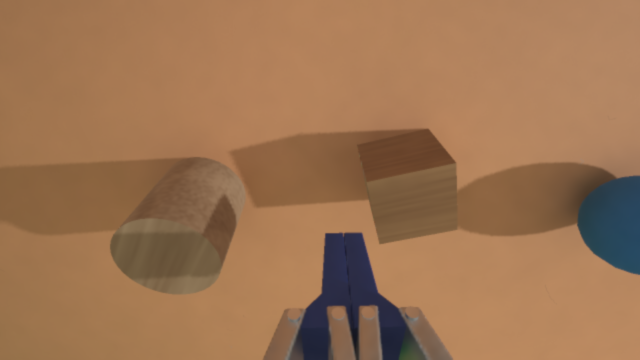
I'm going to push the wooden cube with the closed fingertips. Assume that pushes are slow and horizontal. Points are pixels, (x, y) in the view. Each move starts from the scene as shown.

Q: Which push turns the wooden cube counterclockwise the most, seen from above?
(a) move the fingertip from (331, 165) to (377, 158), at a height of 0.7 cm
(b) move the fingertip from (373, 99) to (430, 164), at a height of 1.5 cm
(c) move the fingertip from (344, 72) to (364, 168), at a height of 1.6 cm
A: (c)

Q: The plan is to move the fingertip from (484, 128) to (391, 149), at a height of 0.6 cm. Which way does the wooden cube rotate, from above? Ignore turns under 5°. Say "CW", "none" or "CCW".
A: CCW

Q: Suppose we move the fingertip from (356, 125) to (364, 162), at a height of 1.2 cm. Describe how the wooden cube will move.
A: It slides, and turns counterclockwise by about 20° (seen from above).
